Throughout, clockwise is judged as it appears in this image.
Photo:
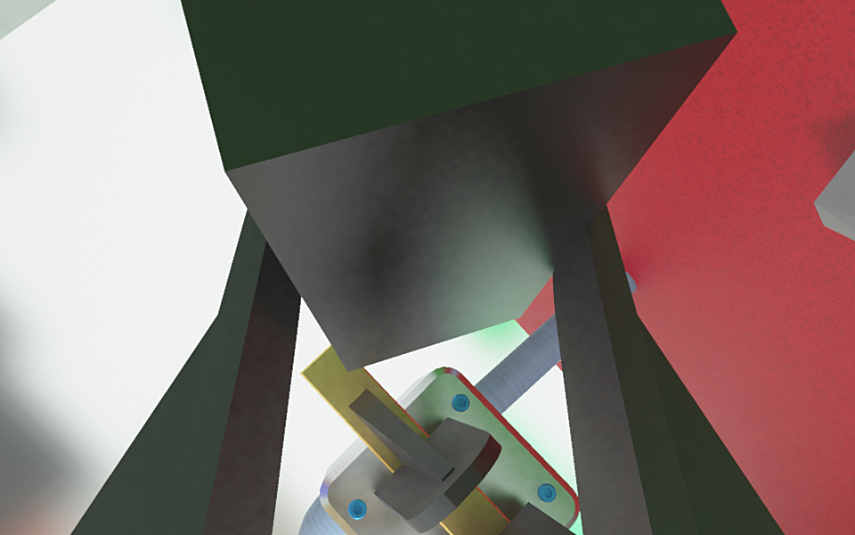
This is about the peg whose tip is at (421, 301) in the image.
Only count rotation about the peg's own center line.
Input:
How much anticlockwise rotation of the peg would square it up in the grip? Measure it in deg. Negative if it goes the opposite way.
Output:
-17.9
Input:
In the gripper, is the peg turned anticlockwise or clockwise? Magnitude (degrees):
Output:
Anticlockwise, 17.9°
